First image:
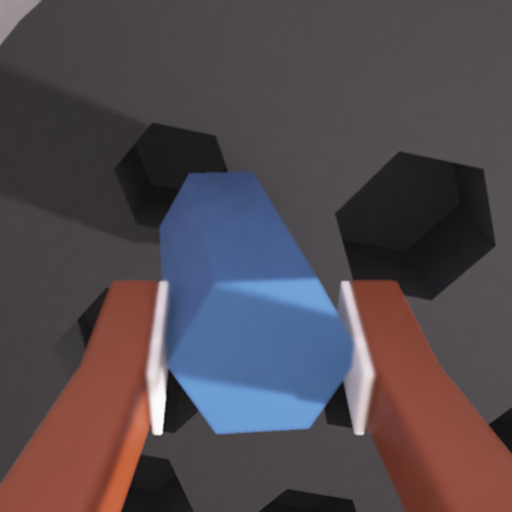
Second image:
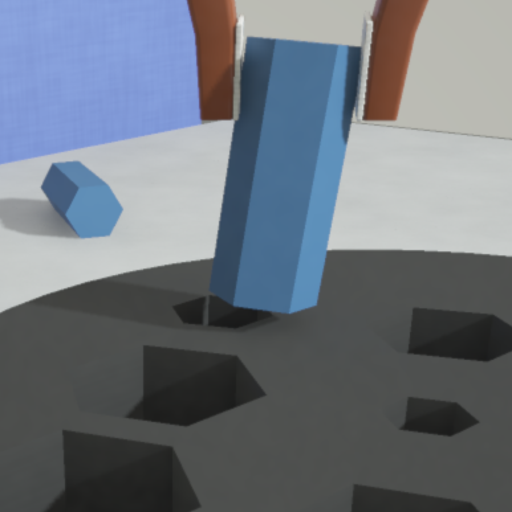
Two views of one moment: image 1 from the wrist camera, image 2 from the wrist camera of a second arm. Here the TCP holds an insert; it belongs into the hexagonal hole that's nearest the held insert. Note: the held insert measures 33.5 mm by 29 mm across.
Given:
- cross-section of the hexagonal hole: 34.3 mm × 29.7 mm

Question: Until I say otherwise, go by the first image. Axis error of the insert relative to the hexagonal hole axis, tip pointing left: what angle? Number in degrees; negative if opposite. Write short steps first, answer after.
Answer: Tip at [221, 225]
50 mm back along its center line: [245, 298]
If it were straight, that would be at [216, 315]
The difference has a component of 25.2 px right
At about 4.83 px/mm, that's 25.2 / 4.83 = 5.2 mm
Its tail end leans asin(5.2 / 50) = 6° that way, so its tip points left
=> 6
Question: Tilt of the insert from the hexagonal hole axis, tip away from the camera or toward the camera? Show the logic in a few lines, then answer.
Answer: Tip at [221, 225]
50 mm back along its center line: [245, 298]
If it were straight, that would be at [216, 315]
The difference has a component of 19.4 px toward the camera
At about 4.26 px/mm, that's 19.4 / 4.26 = 4.6 mm
Its tail end leans asin(4.6 / 50) = 5° that way, so its tip points away from the camera
=> Away
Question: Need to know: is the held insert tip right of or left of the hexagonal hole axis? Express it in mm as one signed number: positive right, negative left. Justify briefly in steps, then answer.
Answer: Tip at [221, 225], hexagonal hole at [174, 181]
Gap along the axis ≈ 8.2 mm
Pushed straight in, it lands at [221, 214]
Its miss has a component of 51.0 px right
Scale that way ≈ 3.58 px/mm
Offset = 51.0 / 3.58 = 14.2 mm
=> 14.2
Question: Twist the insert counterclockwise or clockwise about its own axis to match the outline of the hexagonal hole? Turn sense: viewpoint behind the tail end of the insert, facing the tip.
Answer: Clockwise
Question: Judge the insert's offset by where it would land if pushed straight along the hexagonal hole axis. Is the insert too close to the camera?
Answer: No.
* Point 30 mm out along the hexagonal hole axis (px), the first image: [164, 221]
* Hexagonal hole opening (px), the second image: [221, 311]
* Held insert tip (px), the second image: [262, 297]
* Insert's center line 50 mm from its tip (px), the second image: [289, 135]
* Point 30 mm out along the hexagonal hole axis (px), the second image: [224, 221]
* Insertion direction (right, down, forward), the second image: [0.05, 0.91, 0.42]
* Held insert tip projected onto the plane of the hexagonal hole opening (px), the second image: [260, 322]
